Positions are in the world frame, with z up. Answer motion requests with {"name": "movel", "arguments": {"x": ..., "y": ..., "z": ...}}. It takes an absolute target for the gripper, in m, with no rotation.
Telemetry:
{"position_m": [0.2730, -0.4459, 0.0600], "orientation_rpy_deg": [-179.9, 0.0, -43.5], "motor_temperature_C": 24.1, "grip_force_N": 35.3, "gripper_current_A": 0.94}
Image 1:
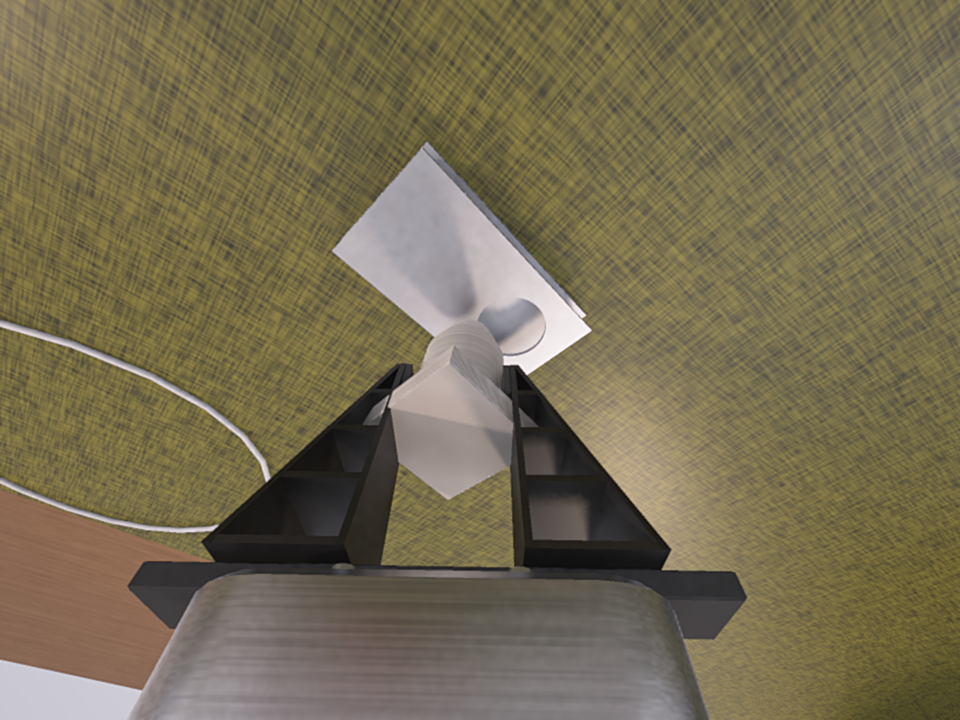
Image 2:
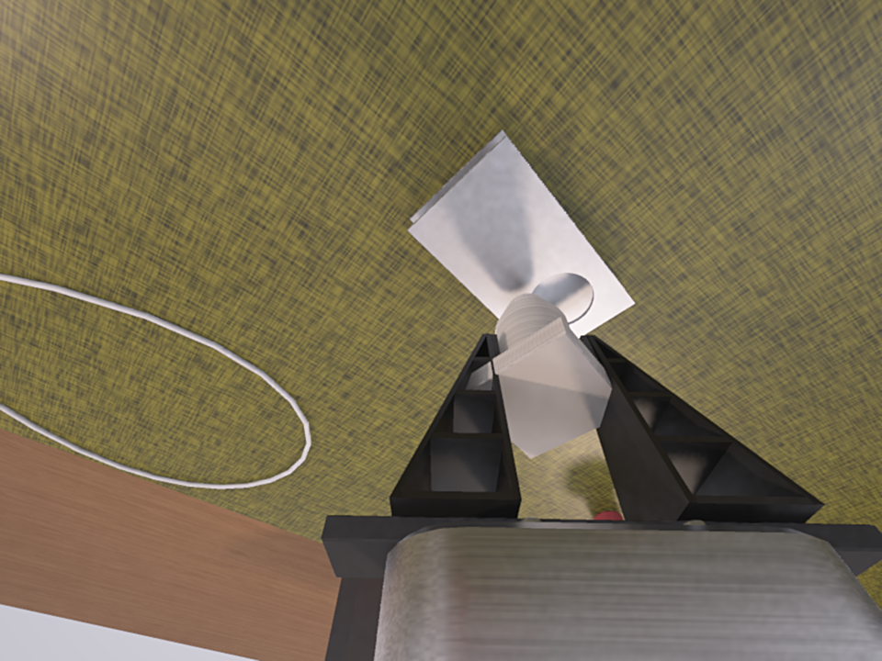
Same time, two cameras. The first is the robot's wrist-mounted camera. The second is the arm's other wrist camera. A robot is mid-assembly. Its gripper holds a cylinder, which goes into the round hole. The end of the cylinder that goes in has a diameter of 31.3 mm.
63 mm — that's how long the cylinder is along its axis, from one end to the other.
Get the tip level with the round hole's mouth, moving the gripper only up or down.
{"name": "movel", "arguments": {"x": 0.2730, "y": -0.4459, "z": 0.0504}}

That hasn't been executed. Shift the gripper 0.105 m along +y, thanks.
{"name": "movel", "arguments": {"x": 0.2730, "y": -0.3409, "z": 0.0600}}
